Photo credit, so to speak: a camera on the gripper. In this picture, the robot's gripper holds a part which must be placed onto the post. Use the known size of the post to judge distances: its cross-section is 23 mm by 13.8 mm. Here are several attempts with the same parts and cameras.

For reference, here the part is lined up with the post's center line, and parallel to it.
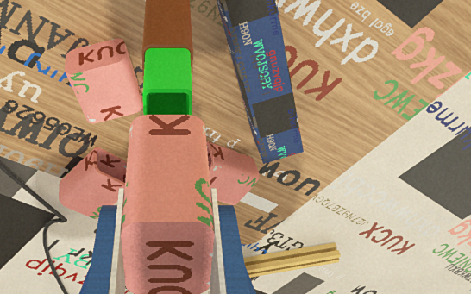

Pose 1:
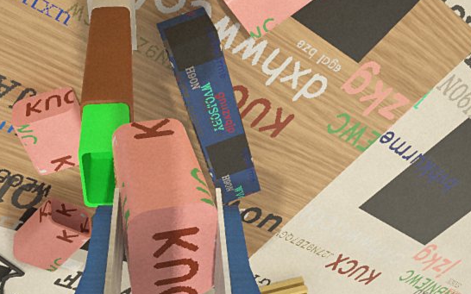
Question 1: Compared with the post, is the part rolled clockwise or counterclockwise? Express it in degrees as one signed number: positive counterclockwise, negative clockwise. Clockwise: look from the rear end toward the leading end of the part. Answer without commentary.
0

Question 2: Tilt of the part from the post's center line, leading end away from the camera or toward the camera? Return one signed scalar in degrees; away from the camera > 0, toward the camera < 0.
6

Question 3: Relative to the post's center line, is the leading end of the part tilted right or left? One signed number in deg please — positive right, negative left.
-7

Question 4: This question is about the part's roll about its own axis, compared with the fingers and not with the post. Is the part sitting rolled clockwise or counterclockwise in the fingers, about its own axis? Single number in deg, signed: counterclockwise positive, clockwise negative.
1

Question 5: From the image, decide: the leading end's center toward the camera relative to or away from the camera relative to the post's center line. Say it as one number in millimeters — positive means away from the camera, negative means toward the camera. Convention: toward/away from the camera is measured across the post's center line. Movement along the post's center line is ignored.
-8.1
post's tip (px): [106, 178]
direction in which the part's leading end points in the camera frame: [-0.20, -0.46, 0.87]

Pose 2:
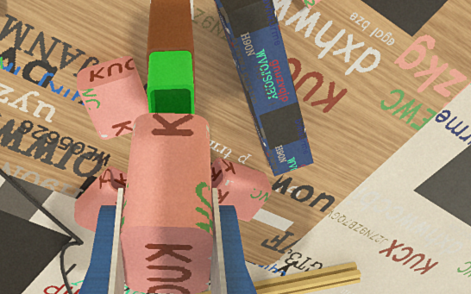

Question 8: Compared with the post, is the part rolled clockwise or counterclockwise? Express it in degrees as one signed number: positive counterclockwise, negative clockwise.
-3

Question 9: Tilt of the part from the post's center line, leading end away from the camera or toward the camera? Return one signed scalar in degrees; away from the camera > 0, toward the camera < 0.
-8

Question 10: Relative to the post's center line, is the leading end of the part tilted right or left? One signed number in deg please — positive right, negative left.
2

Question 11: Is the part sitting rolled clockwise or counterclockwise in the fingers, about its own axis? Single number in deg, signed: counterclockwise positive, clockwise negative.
0

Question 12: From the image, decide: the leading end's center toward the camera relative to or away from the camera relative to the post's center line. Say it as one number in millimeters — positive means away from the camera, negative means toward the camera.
-4.3
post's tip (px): [171, 116]
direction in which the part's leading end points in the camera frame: [0.04, -0.65, 0.76]

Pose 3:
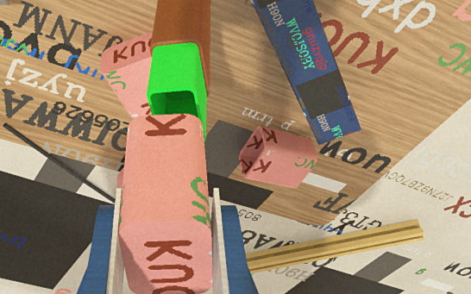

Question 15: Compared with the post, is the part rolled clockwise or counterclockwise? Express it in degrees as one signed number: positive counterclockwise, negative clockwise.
-7

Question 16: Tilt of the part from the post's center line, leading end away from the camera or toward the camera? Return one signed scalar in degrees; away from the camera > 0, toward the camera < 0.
3

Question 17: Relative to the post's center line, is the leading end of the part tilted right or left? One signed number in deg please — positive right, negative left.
-4

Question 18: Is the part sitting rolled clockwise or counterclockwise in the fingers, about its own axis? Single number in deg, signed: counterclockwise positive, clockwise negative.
4

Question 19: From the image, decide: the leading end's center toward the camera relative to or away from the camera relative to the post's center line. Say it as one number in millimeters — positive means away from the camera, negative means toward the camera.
1.7
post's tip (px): [177, 117]
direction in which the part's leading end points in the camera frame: [0.00, -0.60, 0.80]

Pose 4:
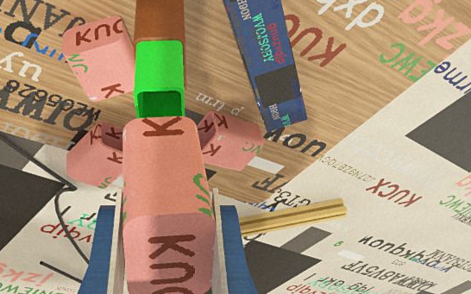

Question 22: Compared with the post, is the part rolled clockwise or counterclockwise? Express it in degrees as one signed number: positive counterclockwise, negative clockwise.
-3

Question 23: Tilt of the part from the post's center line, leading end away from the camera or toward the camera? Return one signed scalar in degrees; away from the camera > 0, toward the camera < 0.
11

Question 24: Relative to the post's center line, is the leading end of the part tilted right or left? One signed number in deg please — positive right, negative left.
-4

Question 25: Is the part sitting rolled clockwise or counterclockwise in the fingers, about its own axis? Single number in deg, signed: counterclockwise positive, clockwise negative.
0

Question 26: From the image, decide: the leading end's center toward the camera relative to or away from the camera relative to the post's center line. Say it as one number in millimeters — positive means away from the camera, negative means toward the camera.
2.2
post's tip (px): [160, 115]
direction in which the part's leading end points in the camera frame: [-0.07, -0.53, 0.84]

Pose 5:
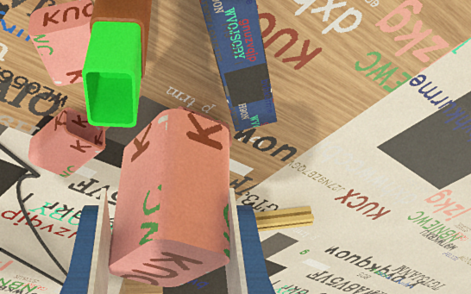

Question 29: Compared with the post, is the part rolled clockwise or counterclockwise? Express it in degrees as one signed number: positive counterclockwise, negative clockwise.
-28

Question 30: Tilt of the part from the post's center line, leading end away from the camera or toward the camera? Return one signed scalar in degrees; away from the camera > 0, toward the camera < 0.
-7

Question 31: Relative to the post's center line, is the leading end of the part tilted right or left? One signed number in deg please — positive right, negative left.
2

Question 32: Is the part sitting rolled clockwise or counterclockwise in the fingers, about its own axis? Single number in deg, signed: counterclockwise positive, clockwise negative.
-29

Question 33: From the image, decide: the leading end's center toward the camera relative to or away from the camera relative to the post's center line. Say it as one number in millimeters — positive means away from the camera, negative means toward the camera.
2.0
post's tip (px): [110, 99]
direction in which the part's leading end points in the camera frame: [0.07, -0.77, 0.64]

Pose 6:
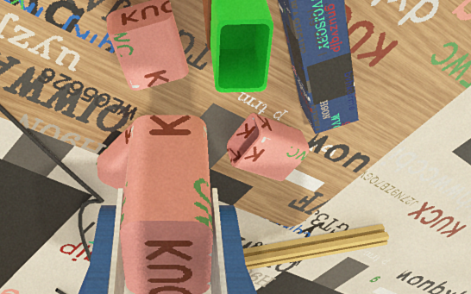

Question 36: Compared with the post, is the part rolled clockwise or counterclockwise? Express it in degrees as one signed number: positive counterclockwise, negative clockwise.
-1

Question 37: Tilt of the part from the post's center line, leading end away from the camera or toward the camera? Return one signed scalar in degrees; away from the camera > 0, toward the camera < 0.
0

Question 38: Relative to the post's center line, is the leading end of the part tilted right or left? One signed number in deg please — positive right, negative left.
1

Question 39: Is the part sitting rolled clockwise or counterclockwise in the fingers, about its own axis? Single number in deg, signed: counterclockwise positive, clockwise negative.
1

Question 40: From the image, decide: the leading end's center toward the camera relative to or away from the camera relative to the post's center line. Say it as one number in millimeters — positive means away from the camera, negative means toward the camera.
21.7
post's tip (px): [242, 57]
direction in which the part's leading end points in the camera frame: [0.02, -0.60, 0.80]

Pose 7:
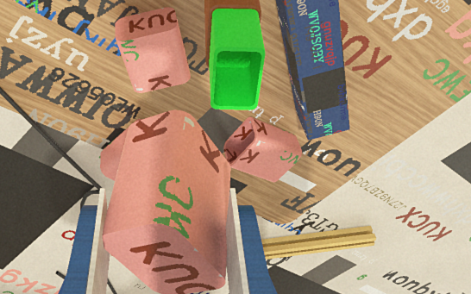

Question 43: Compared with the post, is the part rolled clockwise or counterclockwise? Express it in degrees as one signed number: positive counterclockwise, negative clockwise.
31

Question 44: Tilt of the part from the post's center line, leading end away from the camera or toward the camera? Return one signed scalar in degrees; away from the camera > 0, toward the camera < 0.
-2

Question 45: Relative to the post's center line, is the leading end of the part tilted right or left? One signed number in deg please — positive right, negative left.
5

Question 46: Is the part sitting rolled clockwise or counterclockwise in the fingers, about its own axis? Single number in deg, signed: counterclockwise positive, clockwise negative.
31

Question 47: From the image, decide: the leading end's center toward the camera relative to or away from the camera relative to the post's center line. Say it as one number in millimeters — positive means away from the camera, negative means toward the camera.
7.7
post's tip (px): [236, 80]
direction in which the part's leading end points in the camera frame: [0.13, -0.65, 0.74]
